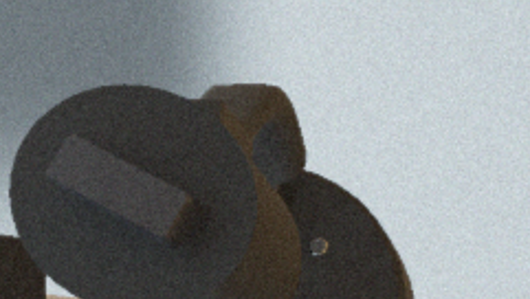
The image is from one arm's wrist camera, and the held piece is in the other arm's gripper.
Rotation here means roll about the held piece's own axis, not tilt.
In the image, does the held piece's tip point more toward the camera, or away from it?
Toward

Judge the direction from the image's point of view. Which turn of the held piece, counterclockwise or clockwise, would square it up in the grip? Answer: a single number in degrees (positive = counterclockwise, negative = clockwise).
26.0
